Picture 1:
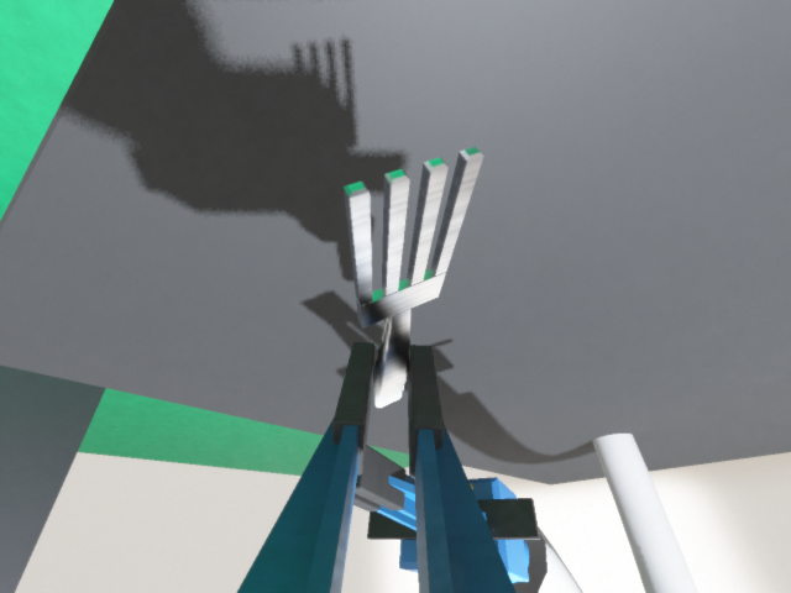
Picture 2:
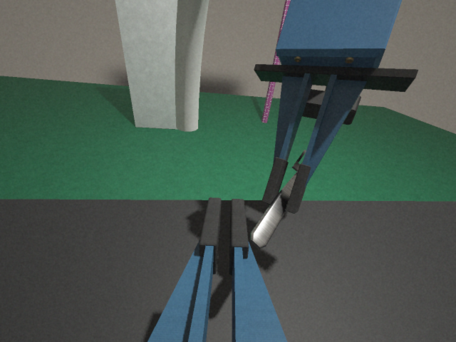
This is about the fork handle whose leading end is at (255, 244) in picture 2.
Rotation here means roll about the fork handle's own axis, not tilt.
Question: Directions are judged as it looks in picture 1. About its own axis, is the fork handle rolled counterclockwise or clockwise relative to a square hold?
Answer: counterclockwise
